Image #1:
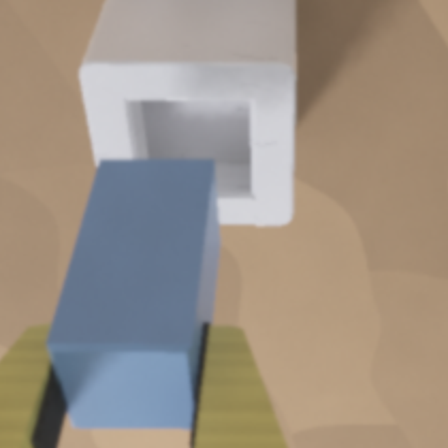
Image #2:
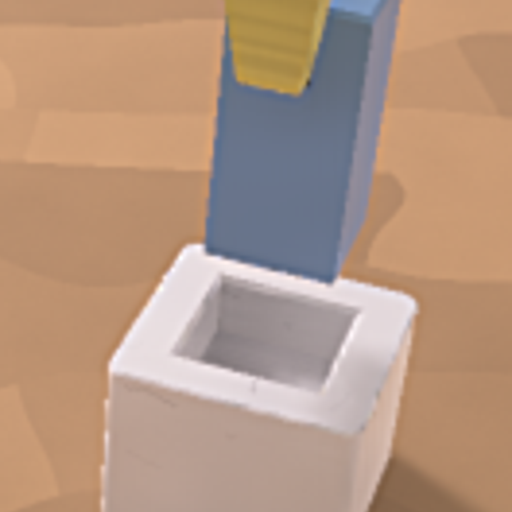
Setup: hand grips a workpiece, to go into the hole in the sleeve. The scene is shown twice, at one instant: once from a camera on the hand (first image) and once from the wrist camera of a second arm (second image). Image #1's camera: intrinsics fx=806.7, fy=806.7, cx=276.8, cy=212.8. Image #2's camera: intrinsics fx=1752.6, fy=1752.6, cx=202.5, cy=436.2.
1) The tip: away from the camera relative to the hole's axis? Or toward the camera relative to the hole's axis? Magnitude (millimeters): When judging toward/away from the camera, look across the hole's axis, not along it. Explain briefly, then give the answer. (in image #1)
Image #1: tip at [163, 199], hole at [193, 150]
Image #2: tip at [285, 239], hole at [269, 331]
Let g be the gap along the axis, d the offset away from image #1's camera, and s the offset to the right in image #1
s ≈ -3.5 mm
In image #1 it looks 8.3 mm out along the axis: 0.62 g + 0.79 d + 0.02 s = 8.3
In image #2 it looks 0.6 mm across the axis (right is positive): -0.91 d - 0.41 s = 0.6
Solving: g = 12.3 mm, d = 0.9 mm
=> Away, 0.9 mm

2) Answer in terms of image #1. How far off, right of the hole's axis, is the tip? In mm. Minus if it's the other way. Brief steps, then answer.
Tip at [163, 199], hole at [193, 150]
Gap along the axis ≈ 12.4 mm
Pushed straight in, it lands at [172, 151]
Its miss has a component of 20.6 px left
Scale that way ≈ 5.94 px/mm
Offset = 20.6 / 5.94 = 3.5 mm
=> -3.5

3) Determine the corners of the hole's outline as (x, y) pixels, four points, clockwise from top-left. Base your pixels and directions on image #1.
[129, 101], [250, 103], [252, 195], [141, 194]

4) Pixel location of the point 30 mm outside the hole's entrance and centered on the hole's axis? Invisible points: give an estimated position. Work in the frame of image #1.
[173, 279]

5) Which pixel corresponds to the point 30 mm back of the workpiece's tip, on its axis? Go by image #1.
[135, 349]

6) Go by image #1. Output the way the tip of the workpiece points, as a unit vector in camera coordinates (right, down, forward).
[0.02, -0.67, 0.75]

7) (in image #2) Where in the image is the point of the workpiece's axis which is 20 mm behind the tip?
[303, 102]

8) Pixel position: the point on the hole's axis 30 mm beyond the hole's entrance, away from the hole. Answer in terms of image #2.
[294, 133]

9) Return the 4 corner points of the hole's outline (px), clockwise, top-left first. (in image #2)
[222, 277], [357, 311], [320, 390], [176, 352]

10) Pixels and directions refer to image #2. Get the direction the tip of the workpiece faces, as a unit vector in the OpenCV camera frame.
[-0.08, 0.78, 0.62]

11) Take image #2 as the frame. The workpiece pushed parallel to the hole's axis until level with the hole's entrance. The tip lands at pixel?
[275, 317]

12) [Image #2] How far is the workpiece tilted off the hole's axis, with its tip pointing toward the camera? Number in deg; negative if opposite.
0
